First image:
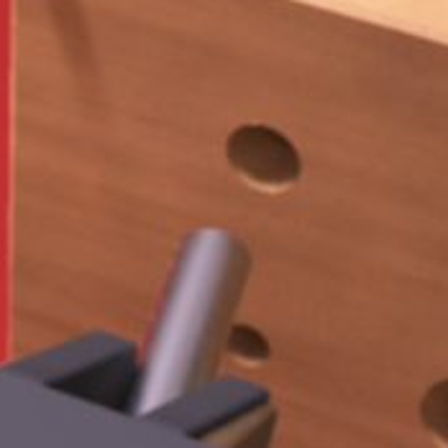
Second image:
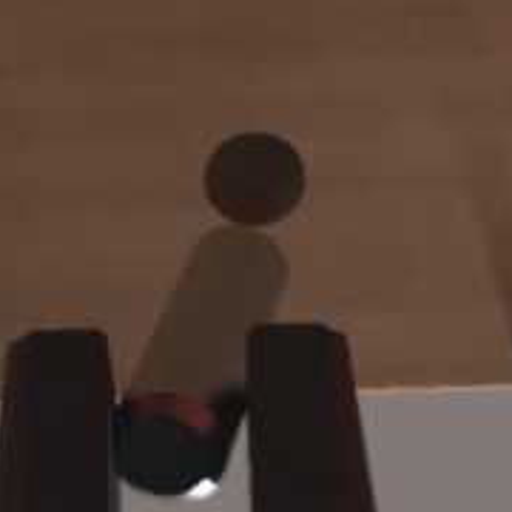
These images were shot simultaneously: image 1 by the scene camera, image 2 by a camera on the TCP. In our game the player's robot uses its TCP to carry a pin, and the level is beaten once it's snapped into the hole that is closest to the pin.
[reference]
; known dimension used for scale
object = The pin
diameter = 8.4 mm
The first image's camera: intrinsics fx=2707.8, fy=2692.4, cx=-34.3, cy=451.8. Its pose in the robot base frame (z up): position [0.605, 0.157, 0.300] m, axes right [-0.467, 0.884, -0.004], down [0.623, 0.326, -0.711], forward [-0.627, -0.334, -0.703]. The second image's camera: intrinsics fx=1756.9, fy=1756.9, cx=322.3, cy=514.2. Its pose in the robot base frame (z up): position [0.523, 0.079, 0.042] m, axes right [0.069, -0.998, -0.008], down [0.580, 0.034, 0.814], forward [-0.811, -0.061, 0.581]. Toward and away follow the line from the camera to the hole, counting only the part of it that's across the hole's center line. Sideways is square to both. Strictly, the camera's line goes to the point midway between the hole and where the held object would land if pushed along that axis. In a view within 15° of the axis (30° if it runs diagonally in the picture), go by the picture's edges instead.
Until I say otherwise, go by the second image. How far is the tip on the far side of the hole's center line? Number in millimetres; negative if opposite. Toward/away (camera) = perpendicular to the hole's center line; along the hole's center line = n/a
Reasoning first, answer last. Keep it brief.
The second image: tip at (240, 268), hole at (255, 179)
The first image: tip at (216, 250), hole at (263, 158)
Let g be the gap along the axis, d the offset away from the second image's camera, and s the offset to the right in the second image
s ≈ -1.9 mm
In the second image it looks 6.9 mm out along the axis: 0.42 g + 0.91 d + 0.01 s = 6.9
In the first image it looks 11.0 mm out along the axis: 0.67 g - 0.66 d + 0.33 s = 11.0
Solving: g = 17.1 mm, d = -0.3 mm
So: -0.3

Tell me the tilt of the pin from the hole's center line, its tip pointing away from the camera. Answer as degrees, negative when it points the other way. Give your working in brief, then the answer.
Tip at (240, 268)
30 mm back along its center line: (169, 443)
If it were straight, that would be at (254, 474)
The difference has a component of 33.0 px nearer to the camera
At about 12.37 px/mm, that's 33.0 / 12.37 = 2.7 mm
Its back end leans asin(2.7 / 30) = 5° that way, so its tip points further from the camera
So: 5

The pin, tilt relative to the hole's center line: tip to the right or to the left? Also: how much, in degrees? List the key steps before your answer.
Tip at (240, 268)
30 mm back along its center line: (169, 443)
If it were straight, that would be at (254, 474)
The difference has a component of 81.8 px to the left
At about 14.87 px/mm, that's 81.8 / 14.87 = 5.5 mm
Its back end leans asin(5.5 / 30) = 11° that way, so its tip points to the right
So: right, 11 deg
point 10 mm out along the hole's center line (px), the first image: (227, 208)
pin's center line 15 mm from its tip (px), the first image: (183, 346)
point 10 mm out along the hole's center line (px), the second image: (259, 230)
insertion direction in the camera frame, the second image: [-0.07, -0.58, 0.81]
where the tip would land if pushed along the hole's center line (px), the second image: (234, 179)
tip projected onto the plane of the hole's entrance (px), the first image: (278, 163)

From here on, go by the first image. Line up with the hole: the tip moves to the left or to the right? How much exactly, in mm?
left, 1.7 mm

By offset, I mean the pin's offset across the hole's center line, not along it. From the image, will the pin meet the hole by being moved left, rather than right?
Yes
